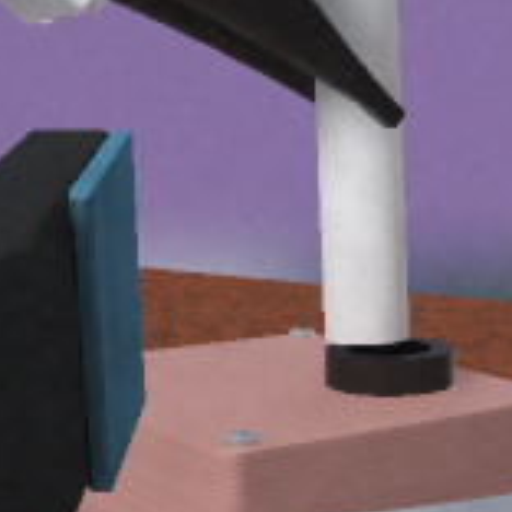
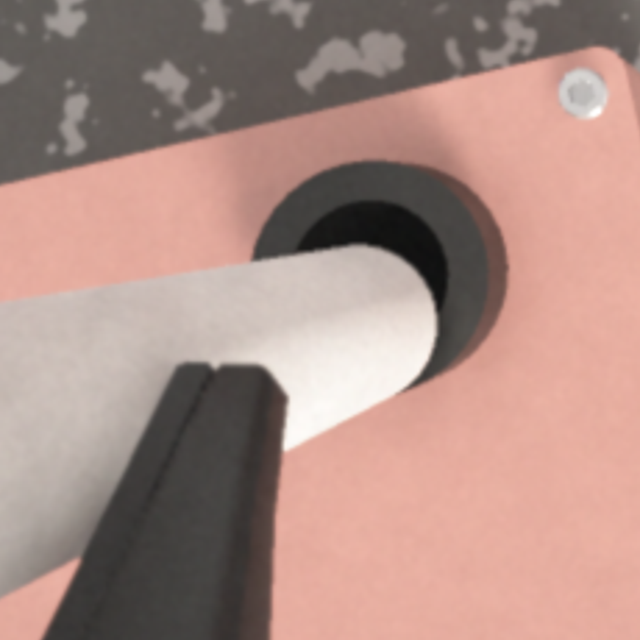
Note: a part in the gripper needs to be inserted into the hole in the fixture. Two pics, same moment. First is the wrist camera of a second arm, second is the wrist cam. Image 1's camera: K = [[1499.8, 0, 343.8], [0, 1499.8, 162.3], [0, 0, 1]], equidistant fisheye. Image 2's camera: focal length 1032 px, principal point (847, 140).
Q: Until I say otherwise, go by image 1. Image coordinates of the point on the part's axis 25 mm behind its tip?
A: (362, 218)
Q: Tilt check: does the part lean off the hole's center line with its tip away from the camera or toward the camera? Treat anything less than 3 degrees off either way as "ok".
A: ok
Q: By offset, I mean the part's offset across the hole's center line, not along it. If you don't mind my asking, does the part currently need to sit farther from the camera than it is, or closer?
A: farther
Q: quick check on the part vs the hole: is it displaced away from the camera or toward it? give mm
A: toward the camera, 2 mm
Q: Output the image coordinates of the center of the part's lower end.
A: (367, 337)
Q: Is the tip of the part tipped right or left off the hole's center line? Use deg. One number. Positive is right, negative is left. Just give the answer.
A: 1.7
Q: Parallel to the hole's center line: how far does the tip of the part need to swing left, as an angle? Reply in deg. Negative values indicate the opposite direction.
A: 1.7
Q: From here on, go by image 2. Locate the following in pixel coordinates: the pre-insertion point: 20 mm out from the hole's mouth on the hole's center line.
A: (279, 293)
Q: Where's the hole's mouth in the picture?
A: (369, 278)
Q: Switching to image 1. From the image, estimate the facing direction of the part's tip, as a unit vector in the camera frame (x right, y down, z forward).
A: [0.04, 1.00, 0.06]
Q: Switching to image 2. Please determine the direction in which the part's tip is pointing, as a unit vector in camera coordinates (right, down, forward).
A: [-0.03, 0.03, 1.00]
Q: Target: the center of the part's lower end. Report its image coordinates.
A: (356, 325)
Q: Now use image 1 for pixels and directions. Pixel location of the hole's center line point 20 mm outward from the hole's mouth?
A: (389, 253)
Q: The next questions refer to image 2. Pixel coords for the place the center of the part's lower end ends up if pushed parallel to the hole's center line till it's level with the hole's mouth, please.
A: (366, 322)
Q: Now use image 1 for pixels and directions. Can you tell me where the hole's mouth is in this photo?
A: (389, 347)
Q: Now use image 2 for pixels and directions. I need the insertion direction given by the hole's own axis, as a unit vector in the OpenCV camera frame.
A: [-0.04, 0.06, 1.00]
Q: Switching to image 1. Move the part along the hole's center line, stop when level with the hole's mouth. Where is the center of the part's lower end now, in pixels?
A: (367, 349)
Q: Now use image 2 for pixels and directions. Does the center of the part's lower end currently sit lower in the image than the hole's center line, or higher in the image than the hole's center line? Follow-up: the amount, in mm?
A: Lower, 5 mm
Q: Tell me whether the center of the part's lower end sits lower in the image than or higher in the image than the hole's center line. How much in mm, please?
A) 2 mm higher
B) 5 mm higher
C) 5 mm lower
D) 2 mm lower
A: C
